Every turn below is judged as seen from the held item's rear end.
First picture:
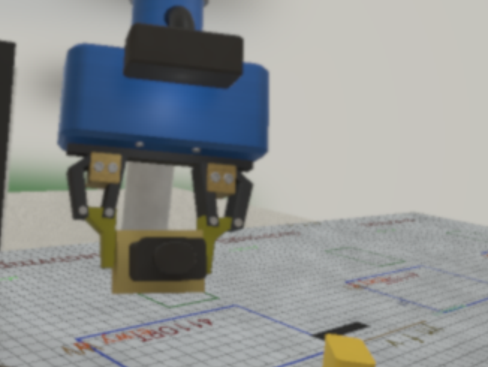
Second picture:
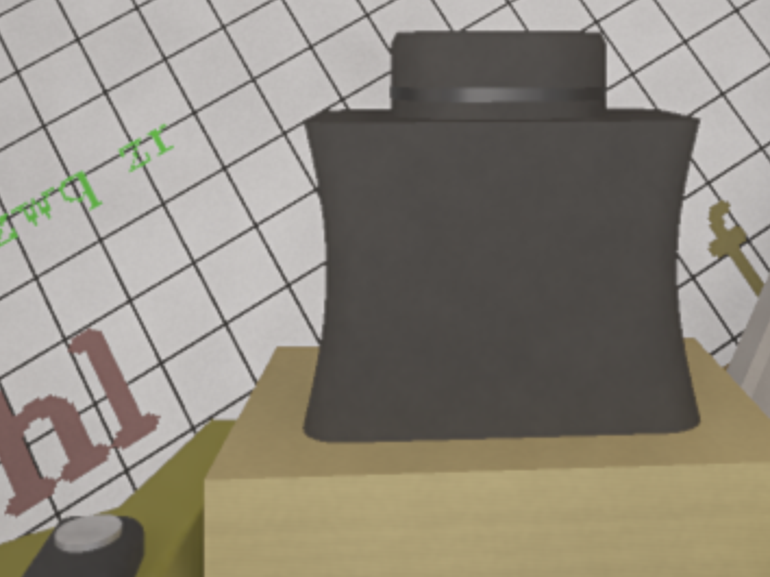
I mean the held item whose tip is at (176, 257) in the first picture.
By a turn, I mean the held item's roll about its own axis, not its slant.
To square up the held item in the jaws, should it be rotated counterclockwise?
Yes
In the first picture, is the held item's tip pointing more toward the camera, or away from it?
Toward
